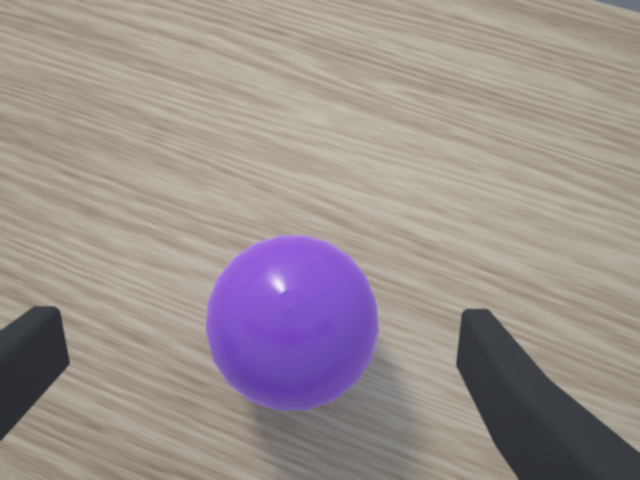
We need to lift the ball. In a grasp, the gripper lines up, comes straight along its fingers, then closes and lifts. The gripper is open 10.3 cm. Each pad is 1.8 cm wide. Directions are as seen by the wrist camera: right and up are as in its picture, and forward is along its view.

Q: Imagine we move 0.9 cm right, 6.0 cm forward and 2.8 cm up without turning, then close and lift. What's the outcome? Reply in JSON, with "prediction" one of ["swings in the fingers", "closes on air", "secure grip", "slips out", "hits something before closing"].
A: {"prediction": "slips out"}

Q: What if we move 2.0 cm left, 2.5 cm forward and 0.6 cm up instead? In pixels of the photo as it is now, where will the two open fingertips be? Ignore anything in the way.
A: (45, 301) and (372, 303)

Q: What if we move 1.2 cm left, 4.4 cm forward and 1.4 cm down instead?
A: (98, 350) and (387, 352)

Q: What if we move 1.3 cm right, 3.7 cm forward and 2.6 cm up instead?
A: (162, 238) and (464, 240)
